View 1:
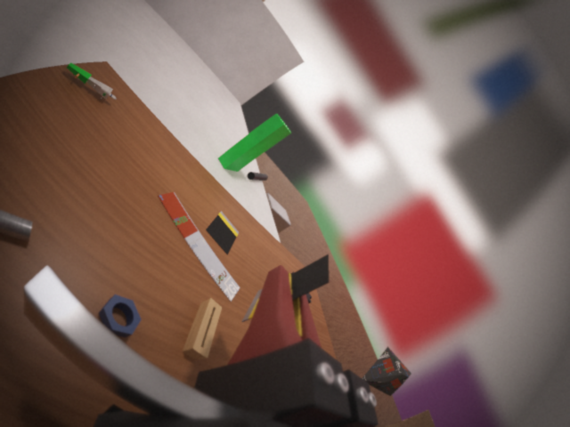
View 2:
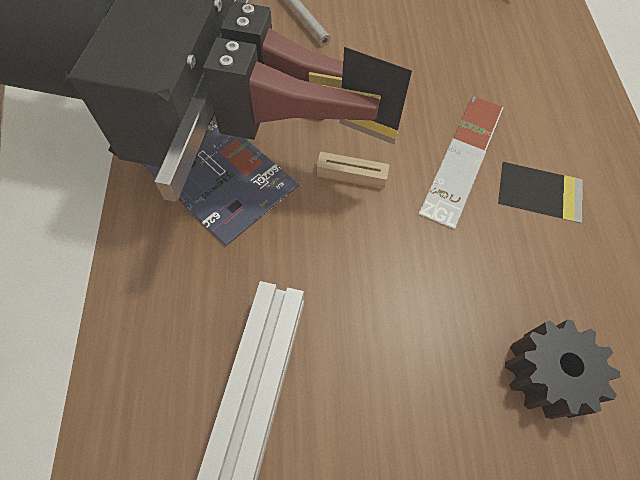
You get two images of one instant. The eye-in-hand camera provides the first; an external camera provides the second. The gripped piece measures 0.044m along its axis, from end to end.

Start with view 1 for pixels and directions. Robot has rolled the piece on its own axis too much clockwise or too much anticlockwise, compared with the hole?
clockwise
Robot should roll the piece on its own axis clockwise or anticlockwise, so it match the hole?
anticlockwise
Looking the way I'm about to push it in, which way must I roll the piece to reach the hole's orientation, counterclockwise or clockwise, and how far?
Counterclockwise, 15°.
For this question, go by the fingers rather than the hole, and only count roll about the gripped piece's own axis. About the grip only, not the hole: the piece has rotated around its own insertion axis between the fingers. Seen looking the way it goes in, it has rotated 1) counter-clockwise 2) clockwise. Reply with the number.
2
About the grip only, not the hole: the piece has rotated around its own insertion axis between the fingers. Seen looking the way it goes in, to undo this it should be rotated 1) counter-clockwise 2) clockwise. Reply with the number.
1
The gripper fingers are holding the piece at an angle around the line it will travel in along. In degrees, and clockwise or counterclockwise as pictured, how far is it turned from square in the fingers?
15 degrees, clockwise
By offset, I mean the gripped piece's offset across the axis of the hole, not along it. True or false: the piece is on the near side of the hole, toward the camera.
False
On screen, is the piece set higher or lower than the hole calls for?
higher
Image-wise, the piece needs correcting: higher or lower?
Lower
